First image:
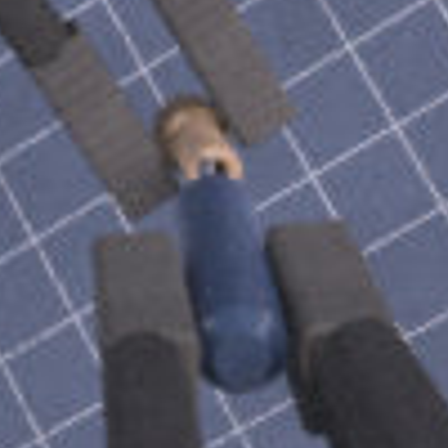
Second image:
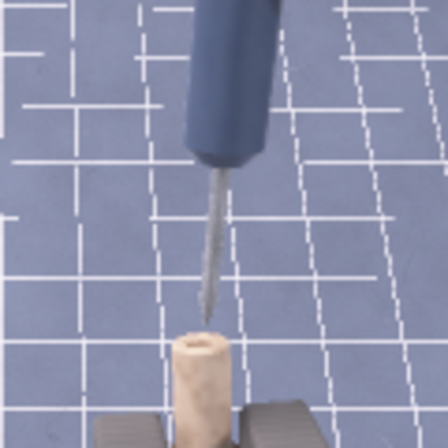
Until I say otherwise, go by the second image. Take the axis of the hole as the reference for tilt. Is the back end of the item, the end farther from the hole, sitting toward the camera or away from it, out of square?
Toward the camera

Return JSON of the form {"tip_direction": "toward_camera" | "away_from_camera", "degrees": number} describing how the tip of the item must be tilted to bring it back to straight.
{"tip_direction": "toward_camera", "degrees": 2}

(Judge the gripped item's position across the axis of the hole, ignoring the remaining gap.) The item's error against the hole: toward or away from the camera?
Toward

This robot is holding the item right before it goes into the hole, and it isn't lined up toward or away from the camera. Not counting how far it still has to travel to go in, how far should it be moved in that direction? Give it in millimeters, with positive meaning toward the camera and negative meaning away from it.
-4.3 mm

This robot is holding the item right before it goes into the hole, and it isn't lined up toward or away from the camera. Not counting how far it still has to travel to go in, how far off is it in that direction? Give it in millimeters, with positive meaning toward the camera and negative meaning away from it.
+4.3 mm

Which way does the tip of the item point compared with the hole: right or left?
Left
